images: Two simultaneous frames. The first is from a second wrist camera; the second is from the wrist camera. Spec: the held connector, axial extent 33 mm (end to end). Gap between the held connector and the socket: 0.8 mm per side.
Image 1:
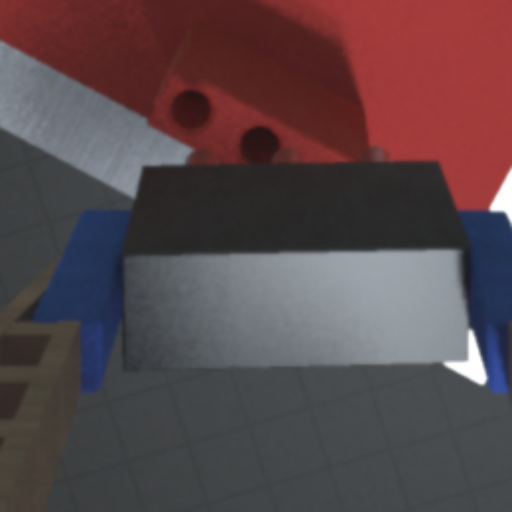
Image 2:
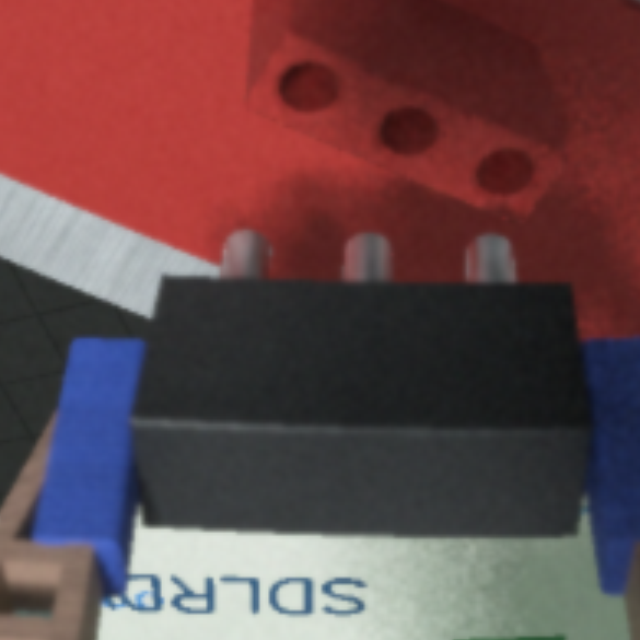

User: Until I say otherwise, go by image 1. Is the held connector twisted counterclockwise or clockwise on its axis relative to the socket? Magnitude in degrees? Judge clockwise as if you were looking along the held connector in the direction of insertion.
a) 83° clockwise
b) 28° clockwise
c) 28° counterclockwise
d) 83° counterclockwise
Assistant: c

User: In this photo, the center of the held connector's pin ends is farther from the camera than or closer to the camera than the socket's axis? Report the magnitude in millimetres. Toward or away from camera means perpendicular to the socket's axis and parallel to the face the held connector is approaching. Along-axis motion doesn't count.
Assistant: Closer, 4.6 mm

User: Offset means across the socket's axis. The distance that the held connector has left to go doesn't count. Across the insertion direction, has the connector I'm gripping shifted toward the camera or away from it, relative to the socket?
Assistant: It has shifted toward the camera.

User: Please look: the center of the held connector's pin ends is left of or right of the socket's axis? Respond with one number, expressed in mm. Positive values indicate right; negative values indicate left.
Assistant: 4.4

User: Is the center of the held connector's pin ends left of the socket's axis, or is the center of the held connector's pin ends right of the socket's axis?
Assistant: Right

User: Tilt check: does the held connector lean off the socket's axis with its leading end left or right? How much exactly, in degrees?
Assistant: Left, 3°

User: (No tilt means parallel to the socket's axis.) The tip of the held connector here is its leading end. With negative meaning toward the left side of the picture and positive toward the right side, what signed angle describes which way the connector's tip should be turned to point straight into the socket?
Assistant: +3°

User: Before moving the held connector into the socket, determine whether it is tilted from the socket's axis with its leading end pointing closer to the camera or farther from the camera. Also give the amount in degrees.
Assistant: Closer, 1°
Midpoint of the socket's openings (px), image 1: [259, 148]
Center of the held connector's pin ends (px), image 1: [288, 163]
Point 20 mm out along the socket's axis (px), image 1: [251, 212]
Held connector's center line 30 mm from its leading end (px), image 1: [296, 293]
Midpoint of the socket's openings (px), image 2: [409, 135]
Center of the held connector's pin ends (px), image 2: [368, 251]
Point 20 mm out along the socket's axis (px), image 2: [421, 251]
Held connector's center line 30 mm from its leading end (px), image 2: [360, 462]
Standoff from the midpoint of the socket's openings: 14.6 mm
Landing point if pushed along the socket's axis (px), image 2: [364, 168]
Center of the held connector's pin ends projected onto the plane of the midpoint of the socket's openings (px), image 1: [290, 121]
